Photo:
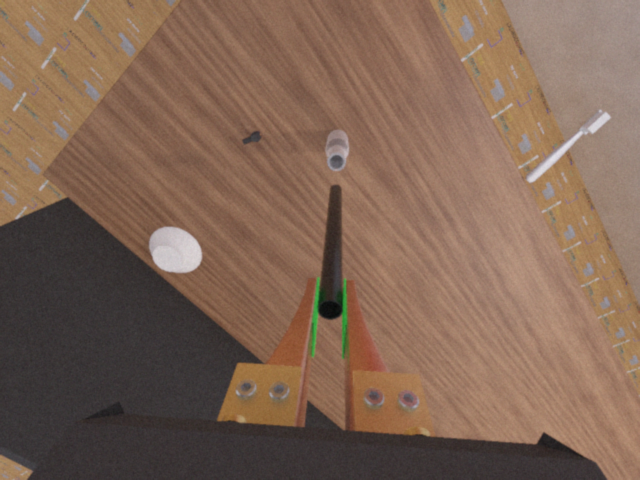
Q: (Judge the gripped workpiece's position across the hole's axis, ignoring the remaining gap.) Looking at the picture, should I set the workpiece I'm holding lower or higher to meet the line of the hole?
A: higher

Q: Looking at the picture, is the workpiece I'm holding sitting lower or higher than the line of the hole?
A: lower

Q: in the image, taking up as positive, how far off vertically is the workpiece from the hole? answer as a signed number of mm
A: -11 mm
